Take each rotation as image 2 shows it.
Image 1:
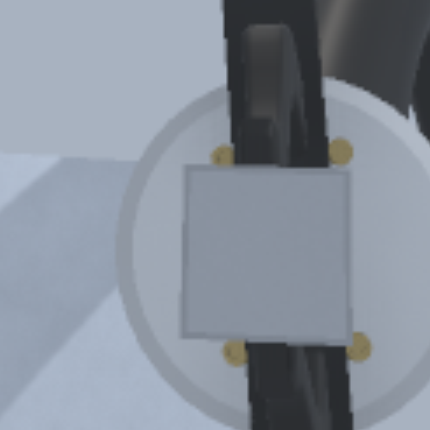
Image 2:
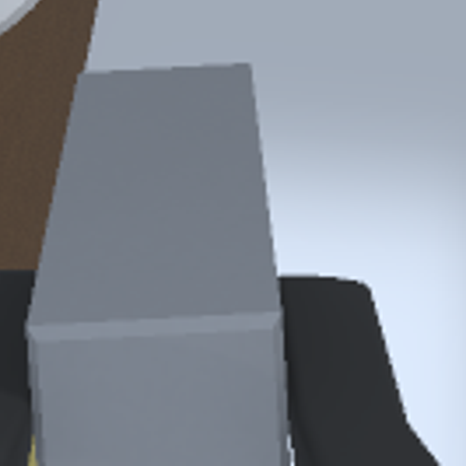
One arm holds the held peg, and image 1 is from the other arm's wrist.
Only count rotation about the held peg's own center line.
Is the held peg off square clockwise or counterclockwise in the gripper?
counterclockwise
